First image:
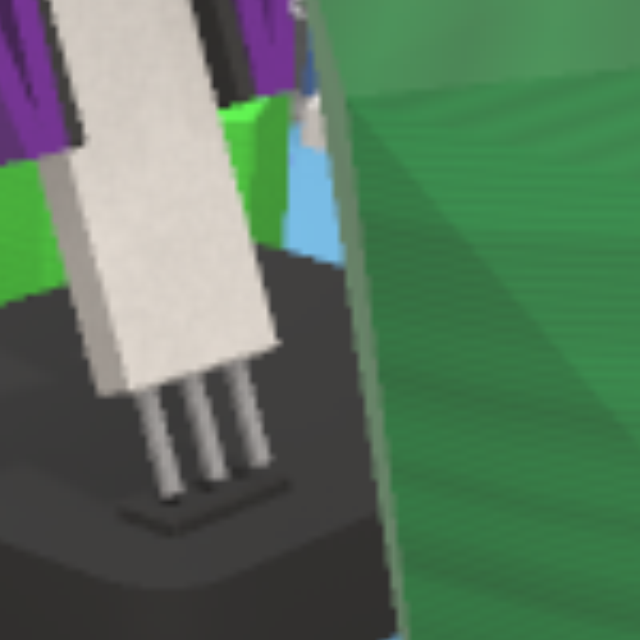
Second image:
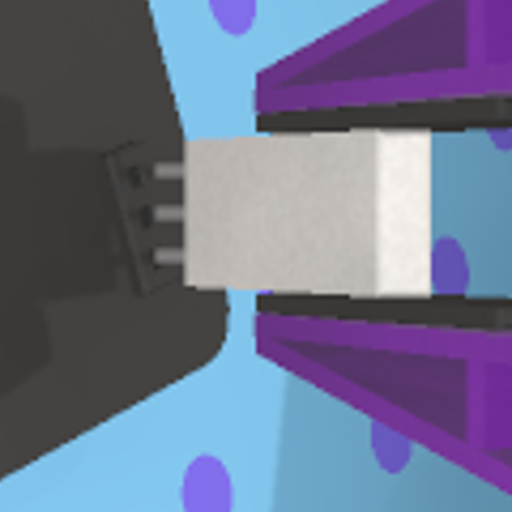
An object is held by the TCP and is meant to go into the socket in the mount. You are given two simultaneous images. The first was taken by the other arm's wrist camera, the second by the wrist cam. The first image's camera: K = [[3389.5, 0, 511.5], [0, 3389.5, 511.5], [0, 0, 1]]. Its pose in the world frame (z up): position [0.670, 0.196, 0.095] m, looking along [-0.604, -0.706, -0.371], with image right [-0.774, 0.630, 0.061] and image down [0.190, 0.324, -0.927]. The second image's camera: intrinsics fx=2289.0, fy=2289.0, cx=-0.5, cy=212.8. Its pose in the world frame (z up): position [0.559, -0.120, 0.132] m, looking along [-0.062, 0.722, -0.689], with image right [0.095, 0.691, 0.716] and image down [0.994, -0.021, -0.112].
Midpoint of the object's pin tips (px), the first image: (216, 478)
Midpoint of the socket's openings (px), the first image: (205, 485)
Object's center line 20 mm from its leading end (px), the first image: (140, 184)
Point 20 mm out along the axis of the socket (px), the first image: (214, 196)
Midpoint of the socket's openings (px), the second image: (147, 217)
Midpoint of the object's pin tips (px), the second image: (162, 213)
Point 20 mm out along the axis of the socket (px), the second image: (347, 188)
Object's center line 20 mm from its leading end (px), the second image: (297, 213)
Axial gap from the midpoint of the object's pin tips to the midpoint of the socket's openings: 0.8 mm
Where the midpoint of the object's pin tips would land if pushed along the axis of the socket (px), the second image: (154, 214)
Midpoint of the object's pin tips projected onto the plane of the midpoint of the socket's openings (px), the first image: (216, 489)
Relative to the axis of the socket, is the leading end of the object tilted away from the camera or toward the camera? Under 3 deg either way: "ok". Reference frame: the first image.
Toward
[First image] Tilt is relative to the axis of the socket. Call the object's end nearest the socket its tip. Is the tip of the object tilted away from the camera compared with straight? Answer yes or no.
no
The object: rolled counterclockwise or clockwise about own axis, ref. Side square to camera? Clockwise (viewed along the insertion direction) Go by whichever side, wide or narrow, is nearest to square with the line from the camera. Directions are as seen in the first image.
Counterclockwise
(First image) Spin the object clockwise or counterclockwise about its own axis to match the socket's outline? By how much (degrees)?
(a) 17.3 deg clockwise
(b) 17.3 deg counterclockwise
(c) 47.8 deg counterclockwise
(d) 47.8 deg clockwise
b
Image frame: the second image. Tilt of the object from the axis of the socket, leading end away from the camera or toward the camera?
Away
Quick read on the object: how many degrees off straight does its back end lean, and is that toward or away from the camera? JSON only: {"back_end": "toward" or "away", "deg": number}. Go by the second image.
{"back_end": "toward", "deg": 20.6}
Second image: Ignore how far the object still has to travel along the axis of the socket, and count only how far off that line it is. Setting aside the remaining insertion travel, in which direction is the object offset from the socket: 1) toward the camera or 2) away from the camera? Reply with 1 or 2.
2
